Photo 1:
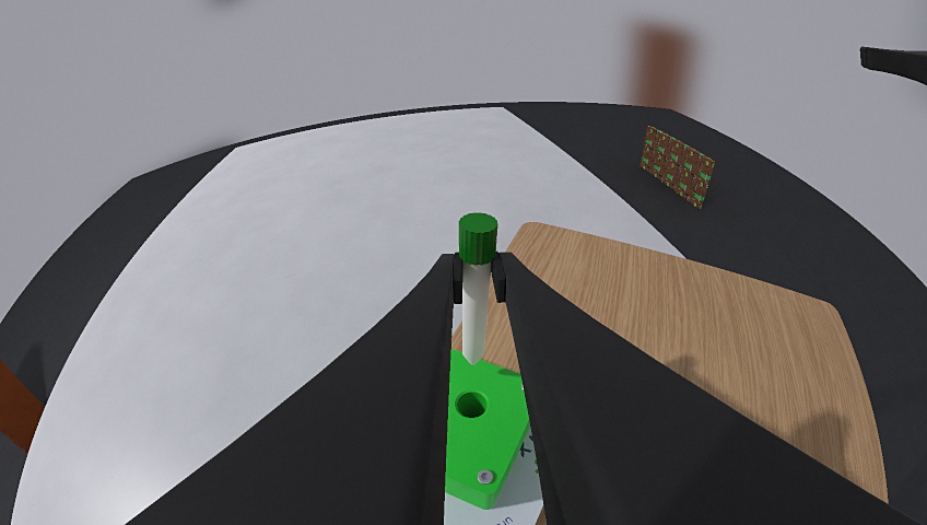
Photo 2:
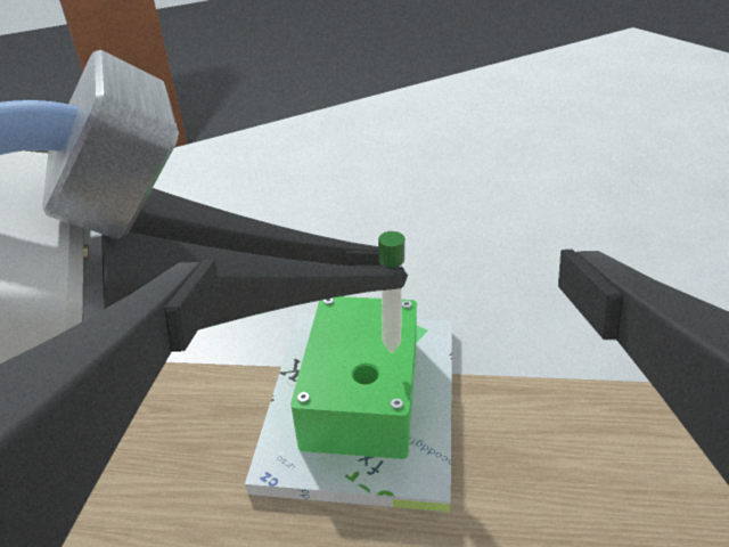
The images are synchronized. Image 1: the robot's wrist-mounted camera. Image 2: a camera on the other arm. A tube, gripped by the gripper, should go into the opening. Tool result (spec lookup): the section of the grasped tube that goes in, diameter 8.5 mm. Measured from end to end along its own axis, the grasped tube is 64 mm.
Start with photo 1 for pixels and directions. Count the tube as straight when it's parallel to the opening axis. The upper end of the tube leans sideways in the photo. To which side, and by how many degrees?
Right, 2.1°

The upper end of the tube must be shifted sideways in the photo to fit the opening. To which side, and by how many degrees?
Left, 2.1°

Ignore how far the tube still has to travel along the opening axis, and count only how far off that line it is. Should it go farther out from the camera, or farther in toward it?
Farther in toward the camera, 13.0 mm.

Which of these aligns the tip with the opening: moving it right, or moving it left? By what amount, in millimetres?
left, 0.6 mm

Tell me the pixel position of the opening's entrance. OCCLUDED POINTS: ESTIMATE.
[472, 403]

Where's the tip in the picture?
[472, 363]

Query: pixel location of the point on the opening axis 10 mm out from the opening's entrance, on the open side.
[471, 391]

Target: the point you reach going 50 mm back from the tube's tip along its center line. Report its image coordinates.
[476, 264]

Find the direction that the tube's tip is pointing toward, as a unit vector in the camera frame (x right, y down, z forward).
[-0.01, 0.79, 0.62]

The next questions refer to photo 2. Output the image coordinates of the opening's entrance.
[365, 373]

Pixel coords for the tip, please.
[391, 351]

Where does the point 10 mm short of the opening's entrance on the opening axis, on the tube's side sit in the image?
[364, 358]

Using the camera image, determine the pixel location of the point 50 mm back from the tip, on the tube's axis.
[391, 267]

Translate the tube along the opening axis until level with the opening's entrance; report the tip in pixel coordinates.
[391, 367]

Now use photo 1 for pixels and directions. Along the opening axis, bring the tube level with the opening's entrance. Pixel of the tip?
[473, 376]

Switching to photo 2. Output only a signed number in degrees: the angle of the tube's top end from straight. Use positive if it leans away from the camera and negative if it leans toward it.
-2.0
